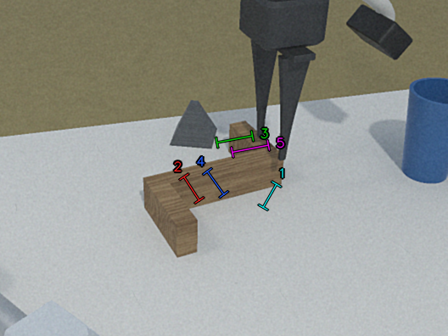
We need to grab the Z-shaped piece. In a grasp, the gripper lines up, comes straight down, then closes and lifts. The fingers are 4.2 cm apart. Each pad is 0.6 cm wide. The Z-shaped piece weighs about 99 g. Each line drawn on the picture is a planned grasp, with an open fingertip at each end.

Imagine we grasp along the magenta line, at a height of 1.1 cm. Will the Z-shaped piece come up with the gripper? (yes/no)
yes
